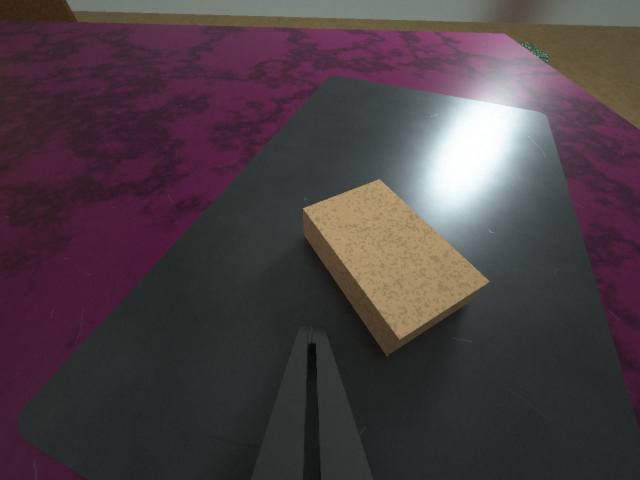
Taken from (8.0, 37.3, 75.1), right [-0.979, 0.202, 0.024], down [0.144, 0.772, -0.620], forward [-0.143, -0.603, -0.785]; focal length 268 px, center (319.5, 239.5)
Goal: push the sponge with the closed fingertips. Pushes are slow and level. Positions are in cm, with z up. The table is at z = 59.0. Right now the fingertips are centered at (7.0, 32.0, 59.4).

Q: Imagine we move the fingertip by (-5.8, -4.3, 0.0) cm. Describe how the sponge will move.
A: It slides along with almost no turn.
